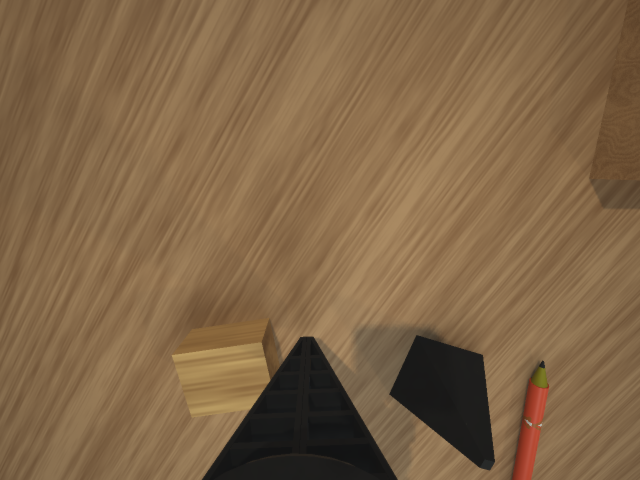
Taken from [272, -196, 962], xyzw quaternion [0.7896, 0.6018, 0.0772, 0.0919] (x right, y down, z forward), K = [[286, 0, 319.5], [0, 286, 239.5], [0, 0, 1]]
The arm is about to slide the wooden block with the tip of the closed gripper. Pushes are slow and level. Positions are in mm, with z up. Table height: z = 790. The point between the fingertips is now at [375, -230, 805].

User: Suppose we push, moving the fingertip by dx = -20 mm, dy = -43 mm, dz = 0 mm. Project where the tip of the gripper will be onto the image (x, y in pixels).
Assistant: [230, 336]

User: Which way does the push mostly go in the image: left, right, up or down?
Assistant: left

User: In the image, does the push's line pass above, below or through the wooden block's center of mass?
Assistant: Above it

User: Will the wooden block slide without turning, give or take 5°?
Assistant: No.

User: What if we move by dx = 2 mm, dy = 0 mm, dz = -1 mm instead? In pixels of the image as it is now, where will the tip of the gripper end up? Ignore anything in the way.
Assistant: [308, 350]

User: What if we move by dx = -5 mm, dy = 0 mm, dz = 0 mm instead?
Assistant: [305, 340]
